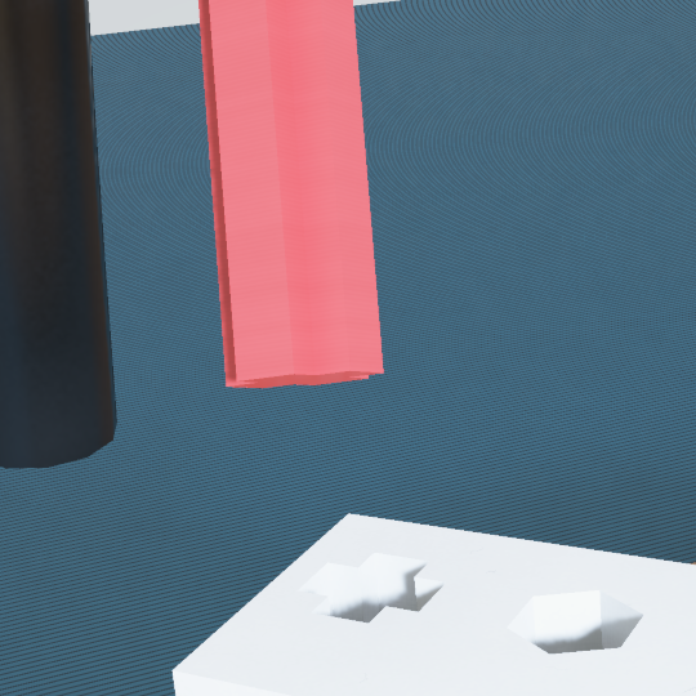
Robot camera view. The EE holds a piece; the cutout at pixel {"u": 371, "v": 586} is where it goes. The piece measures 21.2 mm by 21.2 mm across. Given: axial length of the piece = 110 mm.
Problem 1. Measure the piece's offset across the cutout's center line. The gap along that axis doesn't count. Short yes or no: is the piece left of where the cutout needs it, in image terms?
Yes
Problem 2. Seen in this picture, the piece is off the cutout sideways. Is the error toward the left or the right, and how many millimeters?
Toward the left, 7 mm
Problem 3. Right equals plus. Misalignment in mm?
-7 mm
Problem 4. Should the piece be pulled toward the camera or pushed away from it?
pushed
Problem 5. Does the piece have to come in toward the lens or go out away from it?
out
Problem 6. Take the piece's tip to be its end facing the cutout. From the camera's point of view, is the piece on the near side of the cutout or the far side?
The near side.
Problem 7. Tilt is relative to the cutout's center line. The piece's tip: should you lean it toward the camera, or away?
away
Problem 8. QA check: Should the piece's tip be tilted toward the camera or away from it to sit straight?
The tip should be tilted 25° away from the camera.
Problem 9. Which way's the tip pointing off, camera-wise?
Toward the camera.
